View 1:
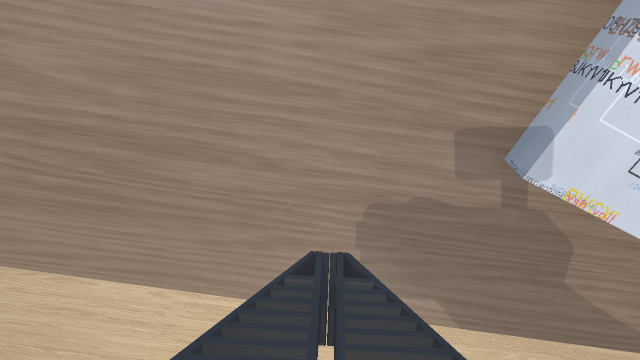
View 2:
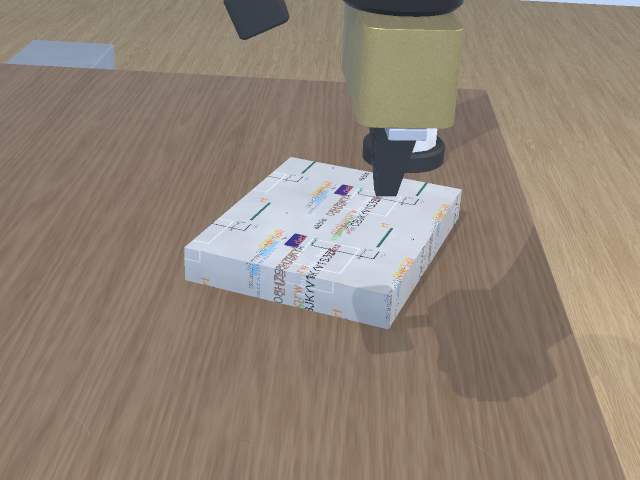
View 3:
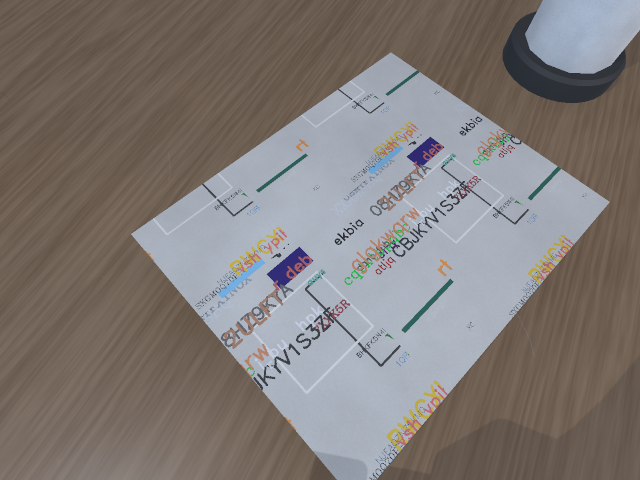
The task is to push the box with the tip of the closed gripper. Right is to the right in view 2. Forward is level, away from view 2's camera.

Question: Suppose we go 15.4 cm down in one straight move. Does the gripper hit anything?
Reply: No.
